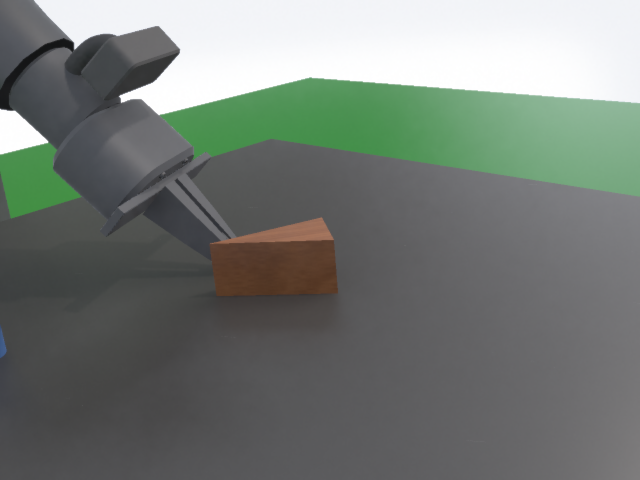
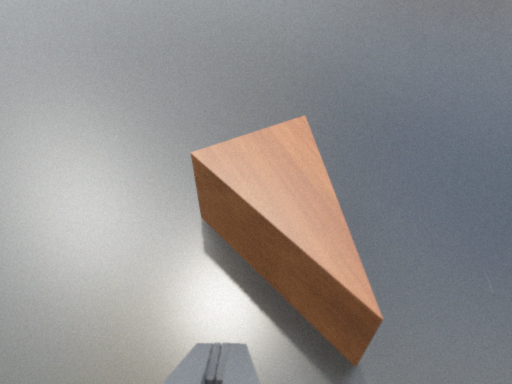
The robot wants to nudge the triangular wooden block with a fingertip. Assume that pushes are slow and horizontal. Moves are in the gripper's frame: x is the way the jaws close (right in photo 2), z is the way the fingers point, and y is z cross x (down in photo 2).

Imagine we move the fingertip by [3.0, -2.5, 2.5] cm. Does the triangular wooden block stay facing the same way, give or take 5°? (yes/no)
no
